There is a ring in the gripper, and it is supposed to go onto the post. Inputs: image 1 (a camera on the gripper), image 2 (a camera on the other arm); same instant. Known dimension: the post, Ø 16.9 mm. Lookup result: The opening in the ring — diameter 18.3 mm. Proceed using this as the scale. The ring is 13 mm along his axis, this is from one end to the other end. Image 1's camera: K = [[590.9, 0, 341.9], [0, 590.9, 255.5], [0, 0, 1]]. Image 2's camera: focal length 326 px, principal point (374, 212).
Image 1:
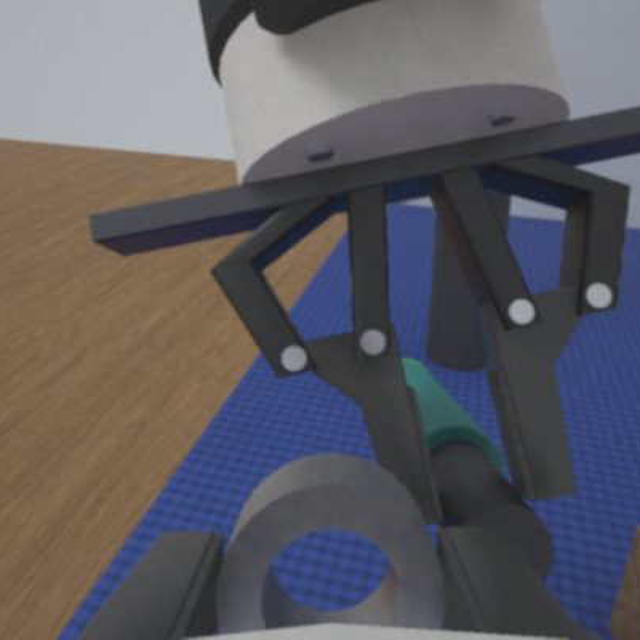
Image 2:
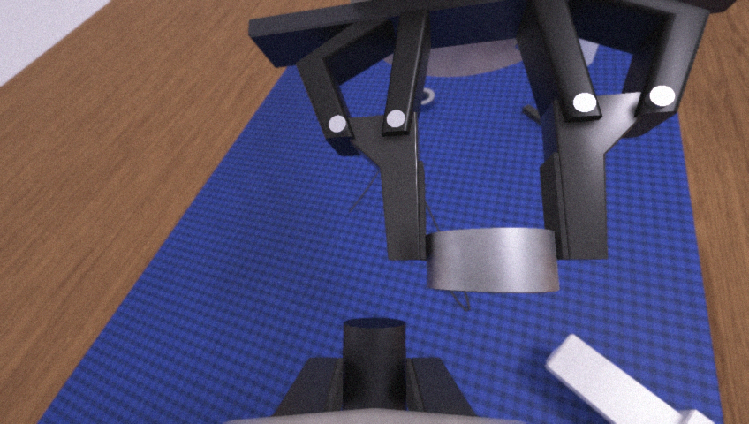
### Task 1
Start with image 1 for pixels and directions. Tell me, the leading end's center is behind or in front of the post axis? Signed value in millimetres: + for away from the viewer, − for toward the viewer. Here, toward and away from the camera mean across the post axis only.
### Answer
-14.3
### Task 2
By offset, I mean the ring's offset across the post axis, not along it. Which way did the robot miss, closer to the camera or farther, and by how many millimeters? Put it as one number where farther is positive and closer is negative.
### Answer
-14.3 mm
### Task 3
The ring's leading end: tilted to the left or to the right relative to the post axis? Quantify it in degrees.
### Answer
0°
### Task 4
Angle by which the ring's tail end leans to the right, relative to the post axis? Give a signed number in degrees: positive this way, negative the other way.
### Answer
0
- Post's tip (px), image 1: (504, 553)
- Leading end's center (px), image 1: (330, 551)
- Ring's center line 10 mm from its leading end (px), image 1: (331, 586)
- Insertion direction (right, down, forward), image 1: [-0.02, 0.01, 1.00]
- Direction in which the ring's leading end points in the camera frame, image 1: [-0.02, 0.01, 1.00]
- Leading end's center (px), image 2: (489, 288)
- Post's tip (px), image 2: (374, 322)
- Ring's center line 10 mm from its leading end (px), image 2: (486, 247)
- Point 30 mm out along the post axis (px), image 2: (374, 213)
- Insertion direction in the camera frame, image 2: [0.00, 0.99, -0.16]
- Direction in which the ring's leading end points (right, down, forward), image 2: [0.00, 0.99, -0.16]
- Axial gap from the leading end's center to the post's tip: 9.7 mm
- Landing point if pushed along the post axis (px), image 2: (491, 330)
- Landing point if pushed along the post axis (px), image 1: (330, 523)
